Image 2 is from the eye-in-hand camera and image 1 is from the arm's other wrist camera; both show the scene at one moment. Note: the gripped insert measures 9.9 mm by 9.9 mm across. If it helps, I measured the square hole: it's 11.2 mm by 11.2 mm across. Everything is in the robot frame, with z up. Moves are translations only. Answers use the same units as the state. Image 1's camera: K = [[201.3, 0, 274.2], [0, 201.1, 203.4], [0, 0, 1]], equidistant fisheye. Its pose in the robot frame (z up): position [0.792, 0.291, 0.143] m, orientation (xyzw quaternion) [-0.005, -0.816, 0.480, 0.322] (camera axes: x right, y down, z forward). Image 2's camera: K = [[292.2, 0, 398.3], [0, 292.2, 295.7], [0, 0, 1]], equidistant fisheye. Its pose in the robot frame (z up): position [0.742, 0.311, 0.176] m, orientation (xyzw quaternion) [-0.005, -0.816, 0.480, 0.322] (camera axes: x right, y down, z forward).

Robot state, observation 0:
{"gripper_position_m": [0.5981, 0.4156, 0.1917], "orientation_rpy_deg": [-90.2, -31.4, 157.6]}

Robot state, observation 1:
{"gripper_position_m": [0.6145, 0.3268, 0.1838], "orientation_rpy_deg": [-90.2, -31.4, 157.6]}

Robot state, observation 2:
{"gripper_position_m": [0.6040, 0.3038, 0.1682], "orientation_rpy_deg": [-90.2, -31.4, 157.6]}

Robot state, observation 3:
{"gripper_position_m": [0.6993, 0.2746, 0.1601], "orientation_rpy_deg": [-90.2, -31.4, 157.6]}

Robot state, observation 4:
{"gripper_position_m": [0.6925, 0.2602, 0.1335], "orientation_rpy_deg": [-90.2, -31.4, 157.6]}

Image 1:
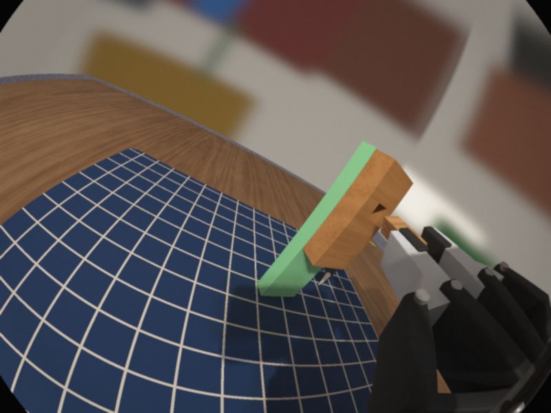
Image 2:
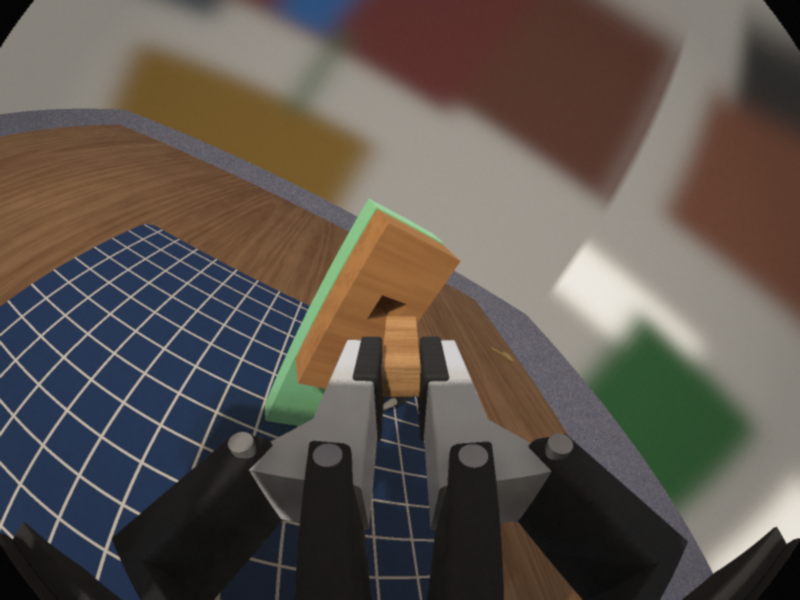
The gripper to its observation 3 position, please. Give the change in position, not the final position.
[0.0068, 0.0144, 0.0266]
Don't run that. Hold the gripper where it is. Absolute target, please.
[0.6925, 0.2602, 0.1335]
